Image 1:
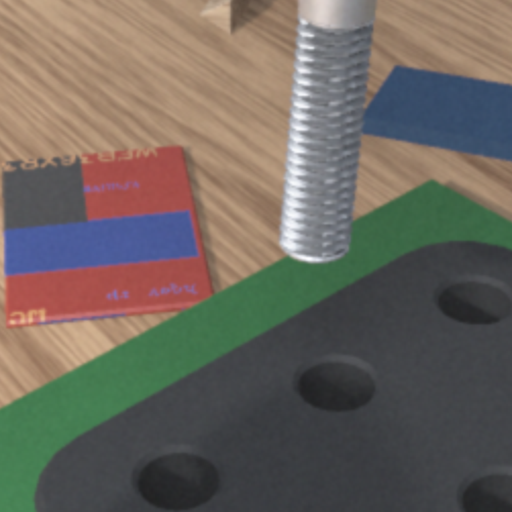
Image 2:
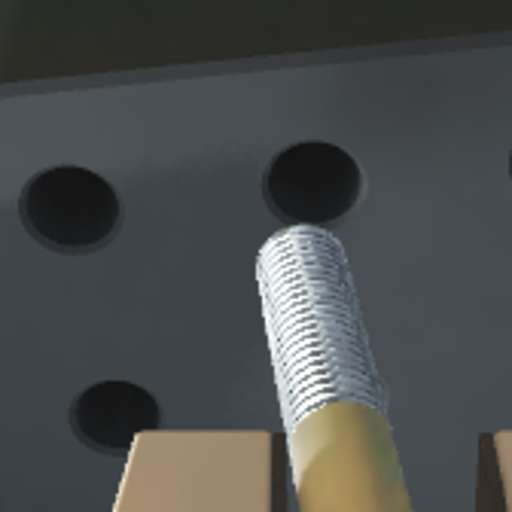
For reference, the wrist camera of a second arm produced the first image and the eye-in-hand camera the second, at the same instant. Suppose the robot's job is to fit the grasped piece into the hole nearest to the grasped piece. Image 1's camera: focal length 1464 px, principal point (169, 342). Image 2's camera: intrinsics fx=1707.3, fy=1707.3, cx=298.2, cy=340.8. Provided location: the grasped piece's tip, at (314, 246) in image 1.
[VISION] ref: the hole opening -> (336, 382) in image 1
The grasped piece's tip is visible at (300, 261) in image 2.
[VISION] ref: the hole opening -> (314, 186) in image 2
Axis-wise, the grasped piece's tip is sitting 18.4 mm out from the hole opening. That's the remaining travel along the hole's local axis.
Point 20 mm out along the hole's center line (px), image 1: (340, 242)
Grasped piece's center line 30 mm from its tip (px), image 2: (346, 468)
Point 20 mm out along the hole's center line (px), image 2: (316, 299)
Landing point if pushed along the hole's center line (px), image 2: (300, 159)
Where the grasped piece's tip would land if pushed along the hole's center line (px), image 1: (311, 373)
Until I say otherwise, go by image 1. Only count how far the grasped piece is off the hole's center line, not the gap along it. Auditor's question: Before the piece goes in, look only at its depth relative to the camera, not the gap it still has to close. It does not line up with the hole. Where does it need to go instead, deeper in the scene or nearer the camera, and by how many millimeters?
Nearer the camera, 1 mm
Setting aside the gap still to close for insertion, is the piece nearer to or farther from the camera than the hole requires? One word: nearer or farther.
farther
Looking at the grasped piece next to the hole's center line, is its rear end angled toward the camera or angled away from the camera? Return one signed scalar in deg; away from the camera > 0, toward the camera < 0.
5
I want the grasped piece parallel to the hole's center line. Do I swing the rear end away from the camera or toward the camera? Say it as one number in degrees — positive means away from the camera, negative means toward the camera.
-5
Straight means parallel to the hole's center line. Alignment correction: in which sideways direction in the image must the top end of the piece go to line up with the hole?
Left
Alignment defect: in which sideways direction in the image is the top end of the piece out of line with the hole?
Right
